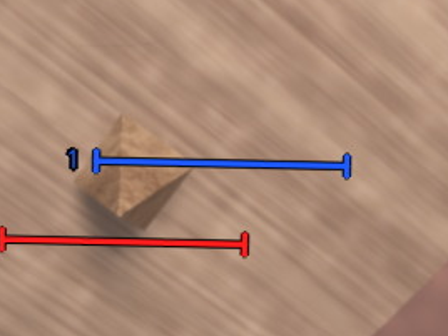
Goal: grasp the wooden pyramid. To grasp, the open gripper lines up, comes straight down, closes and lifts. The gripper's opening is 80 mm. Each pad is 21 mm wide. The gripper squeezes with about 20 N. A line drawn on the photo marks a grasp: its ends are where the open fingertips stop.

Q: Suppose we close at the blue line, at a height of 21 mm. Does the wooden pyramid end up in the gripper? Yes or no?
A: No
